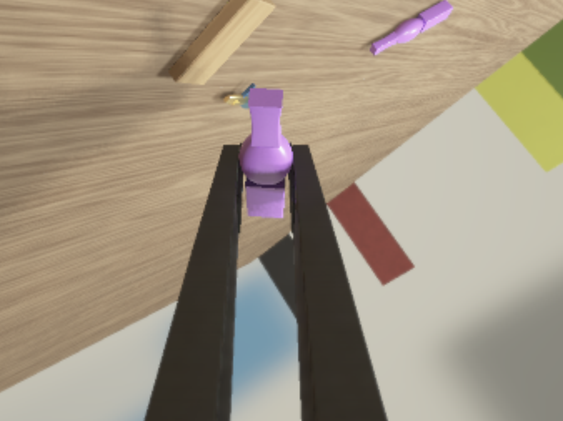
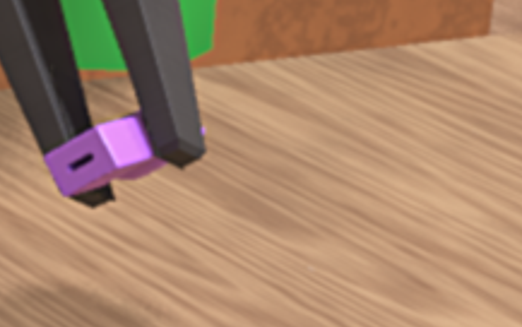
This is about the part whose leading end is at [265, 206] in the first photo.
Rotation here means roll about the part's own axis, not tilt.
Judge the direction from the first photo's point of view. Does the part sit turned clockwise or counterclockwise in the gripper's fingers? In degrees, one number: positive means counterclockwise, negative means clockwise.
-4
